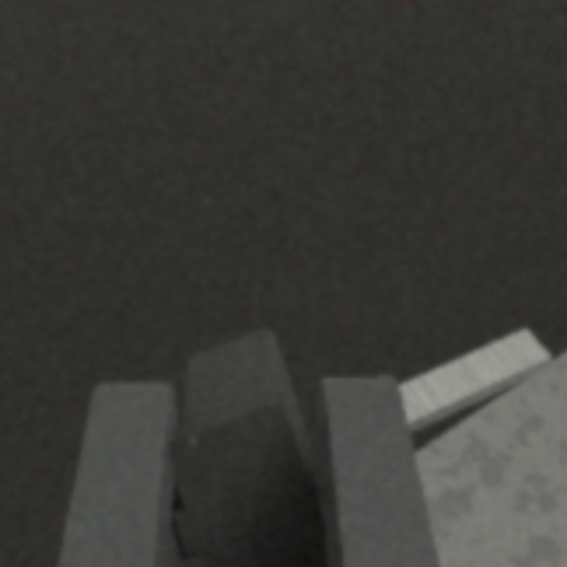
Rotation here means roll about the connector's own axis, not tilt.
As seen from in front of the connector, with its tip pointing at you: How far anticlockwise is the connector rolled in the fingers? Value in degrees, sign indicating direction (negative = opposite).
-18.2

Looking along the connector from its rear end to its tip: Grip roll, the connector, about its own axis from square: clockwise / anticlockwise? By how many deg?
Anticlockwise, 18.2°

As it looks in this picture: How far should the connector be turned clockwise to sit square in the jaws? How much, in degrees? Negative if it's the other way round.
18.2

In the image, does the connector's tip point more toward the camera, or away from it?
Away
